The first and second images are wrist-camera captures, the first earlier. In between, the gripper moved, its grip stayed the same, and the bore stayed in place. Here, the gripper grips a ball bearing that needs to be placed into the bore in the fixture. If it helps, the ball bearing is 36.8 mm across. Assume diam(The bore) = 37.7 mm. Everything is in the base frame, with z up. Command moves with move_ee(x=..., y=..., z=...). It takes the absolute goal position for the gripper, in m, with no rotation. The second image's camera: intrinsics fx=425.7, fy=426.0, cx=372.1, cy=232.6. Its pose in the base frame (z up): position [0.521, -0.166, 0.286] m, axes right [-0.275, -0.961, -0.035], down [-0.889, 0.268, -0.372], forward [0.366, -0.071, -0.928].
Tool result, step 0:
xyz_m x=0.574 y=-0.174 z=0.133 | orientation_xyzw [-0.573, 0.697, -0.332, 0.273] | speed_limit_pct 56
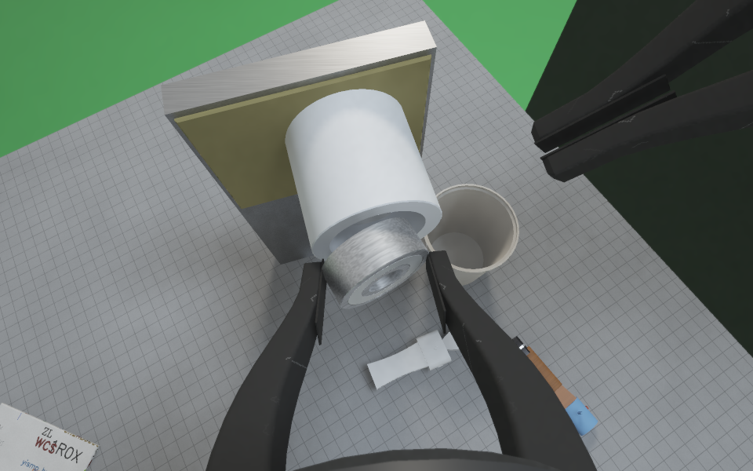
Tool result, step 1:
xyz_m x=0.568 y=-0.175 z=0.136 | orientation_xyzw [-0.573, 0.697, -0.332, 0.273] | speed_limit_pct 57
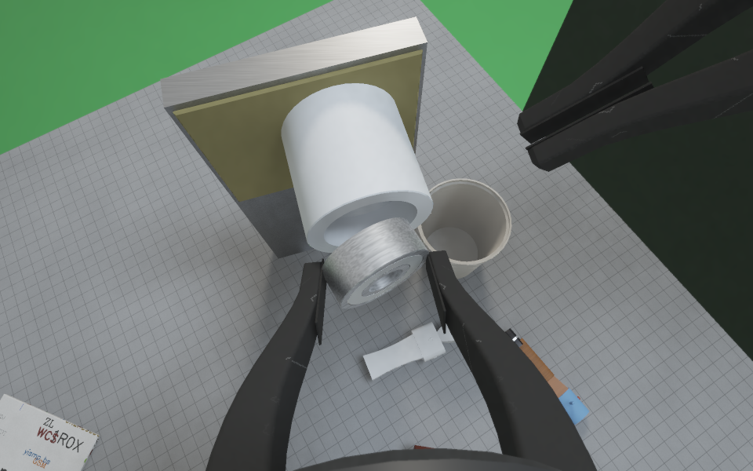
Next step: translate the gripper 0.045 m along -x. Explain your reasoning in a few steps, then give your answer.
Now at x=0.568 y=-0.175 z=0.136
Move by x=-0.045 y=0.000 z=0.000
x: 0.568 - 0.045 = 0.523
y: -0.175 + 0.000 = -0.175
z: 0.136 + 0.000 = 0.136
So: move_ee(x=0.523, y=-0.175, z=0.136)
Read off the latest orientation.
[-0.573, 0.697, -0.332, 0.273]
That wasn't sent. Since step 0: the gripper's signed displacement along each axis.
x=-0.006 y=-0.001 z=0.003
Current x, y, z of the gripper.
x=0.568 y=-0.175 z=0.136
